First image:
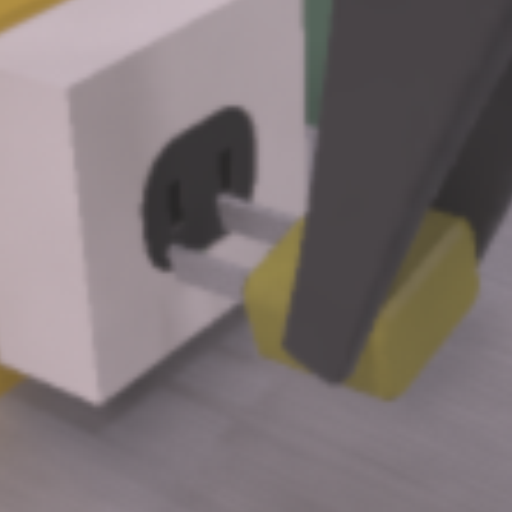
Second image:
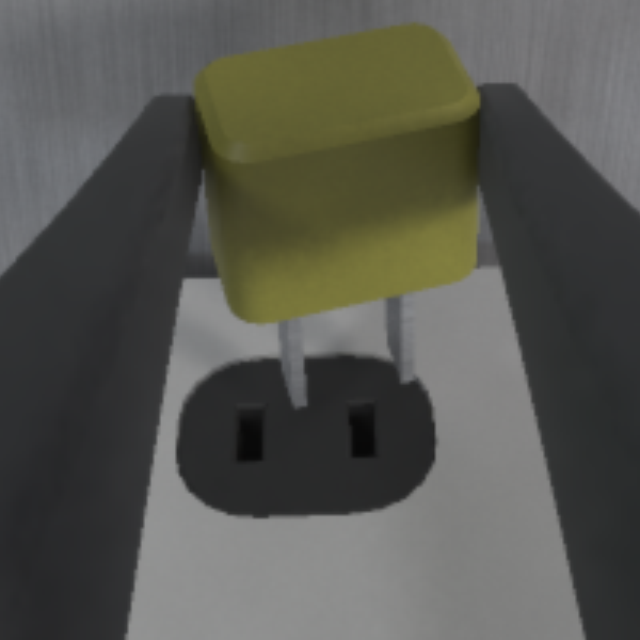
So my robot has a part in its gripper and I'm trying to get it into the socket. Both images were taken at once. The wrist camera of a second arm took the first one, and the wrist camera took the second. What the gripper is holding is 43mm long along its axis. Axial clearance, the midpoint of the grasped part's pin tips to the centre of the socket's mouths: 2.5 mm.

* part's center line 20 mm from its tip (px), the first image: (302, 269)
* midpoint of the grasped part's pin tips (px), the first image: (197, 236)
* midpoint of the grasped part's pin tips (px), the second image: (347, 375)
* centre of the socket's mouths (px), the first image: (202, 188)
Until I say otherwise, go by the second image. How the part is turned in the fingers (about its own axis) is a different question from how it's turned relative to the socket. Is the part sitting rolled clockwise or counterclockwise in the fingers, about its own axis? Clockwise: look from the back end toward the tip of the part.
counterclockwise
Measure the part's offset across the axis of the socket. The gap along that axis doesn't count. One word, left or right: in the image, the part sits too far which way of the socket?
right
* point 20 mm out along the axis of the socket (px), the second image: (298, 299)
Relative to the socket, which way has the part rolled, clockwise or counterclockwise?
counterclockwise
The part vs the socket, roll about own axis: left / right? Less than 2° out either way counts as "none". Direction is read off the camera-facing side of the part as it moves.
right
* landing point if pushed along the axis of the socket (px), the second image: (348, 391)
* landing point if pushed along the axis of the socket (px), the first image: (184, 231)
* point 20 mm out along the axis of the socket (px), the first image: (307, 223)
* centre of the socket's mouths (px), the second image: (305, 429)
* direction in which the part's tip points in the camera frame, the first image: [-0.80, -0.34, 0.49]
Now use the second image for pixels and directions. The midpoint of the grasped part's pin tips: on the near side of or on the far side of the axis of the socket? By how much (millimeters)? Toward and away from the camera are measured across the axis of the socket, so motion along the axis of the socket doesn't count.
5.4 mm to the far side
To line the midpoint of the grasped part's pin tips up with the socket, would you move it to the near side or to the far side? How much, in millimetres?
5.4 mm to the near side
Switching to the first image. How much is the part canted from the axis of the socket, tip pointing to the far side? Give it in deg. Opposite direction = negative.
+1
